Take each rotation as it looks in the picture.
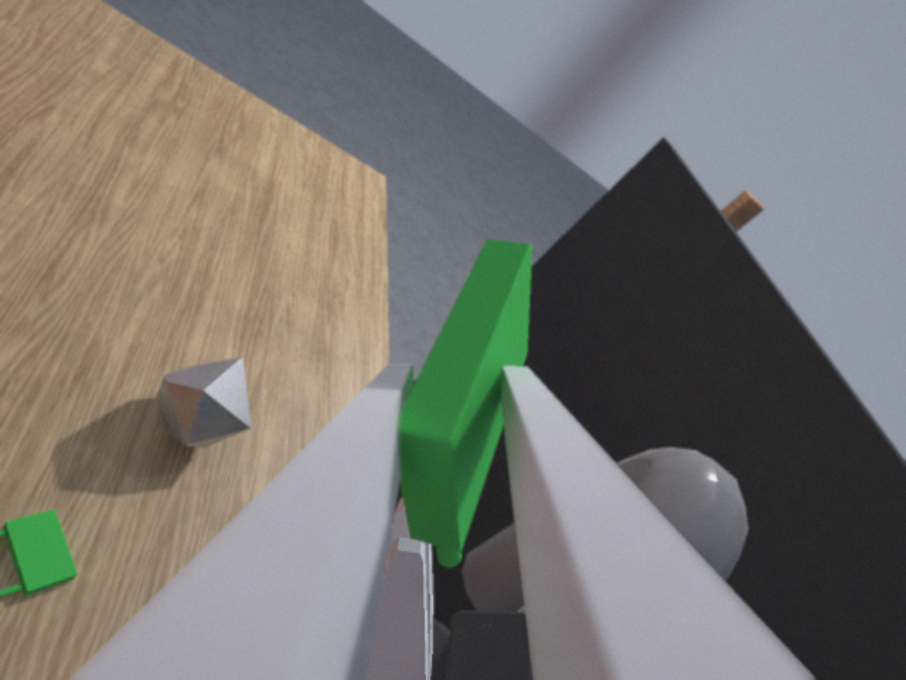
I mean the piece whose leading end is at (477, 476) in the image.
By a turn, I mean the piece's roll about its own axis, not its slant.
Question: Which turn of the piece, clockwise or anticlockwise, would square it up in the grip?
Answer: anticlockwise
